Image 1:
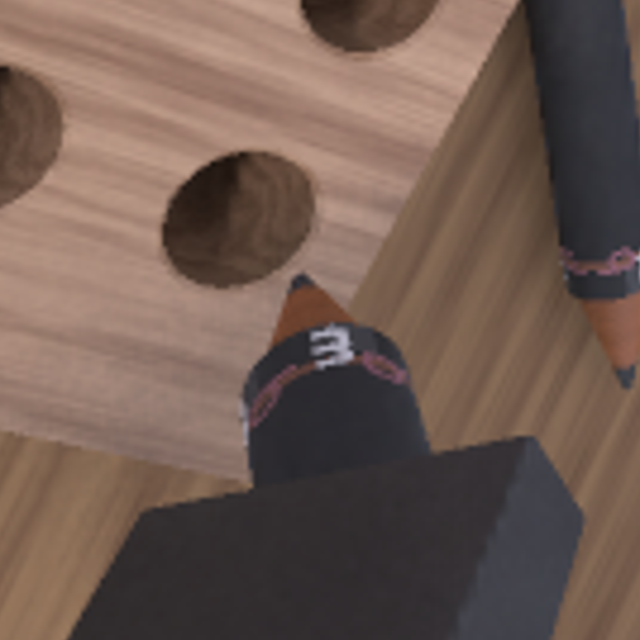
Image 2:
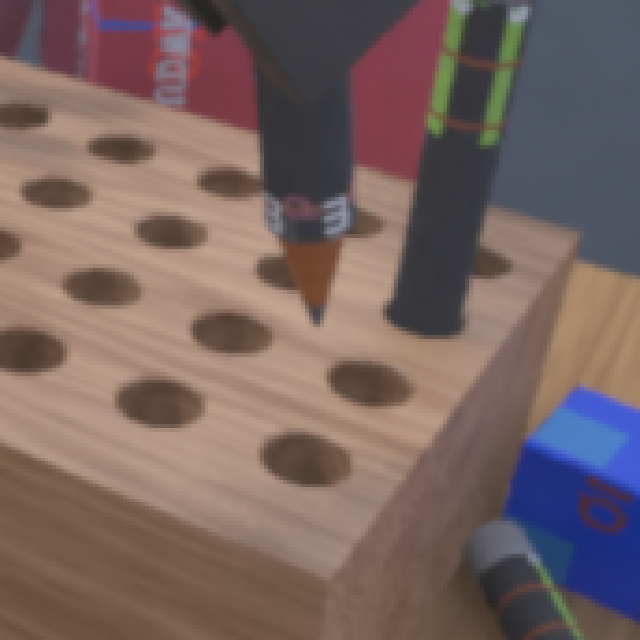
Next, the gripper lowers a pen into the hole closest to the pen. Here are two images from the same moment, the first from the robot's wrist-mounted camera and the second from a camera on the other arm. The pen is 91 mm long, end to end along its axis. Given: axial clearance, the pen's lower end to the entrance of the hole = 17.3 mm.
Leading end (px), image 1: [300, 279]
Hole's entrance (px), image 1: [242, 222]
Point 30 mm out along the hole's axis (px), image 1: [377, 392]
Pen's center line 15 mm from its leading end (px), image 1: [326, 394]
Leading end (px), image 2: [316, 324]
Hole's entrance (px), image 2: [307, 456]
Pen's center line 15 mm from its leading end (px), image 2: [310, 217]
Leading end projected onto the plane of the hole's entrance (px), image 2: [296, 442]
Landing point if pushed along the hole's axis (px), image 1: [228, 189]

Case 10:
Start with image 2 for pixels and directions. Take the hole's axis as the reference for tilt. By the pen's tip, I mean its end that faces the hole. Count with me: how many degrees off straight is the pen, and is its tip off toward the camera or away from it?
6 degrees, away from the camera.

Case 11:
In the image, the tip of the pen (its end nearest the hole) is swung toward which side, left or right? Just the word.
right

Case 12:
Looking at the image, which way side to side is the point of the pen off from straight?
Right

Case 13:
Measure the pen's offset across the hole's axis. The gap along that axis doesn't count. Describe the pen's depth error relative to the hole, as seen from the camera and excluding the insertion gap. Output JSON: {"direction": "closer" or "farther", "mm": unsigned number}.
{"direction": "farther", "mm": 2.7}

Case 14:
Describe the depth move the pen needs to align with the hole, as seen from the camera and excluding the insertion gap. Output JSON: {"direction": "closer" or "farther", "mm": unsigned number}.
{"direction": "closer", "mm": 2.7}

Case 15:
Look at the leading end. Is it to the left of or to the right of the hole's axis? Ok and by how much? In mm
1.6 mm left

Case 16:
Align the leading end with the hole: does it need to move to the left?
No

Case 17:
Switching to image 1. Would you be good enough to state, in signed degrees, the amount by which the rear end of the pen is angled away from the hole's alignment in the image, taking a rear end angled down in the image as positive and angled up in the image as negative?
+3°

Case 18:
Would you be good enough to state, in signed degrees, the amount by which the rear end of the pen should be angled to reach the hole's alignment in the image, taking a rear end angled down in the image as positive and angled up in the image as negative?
-3°
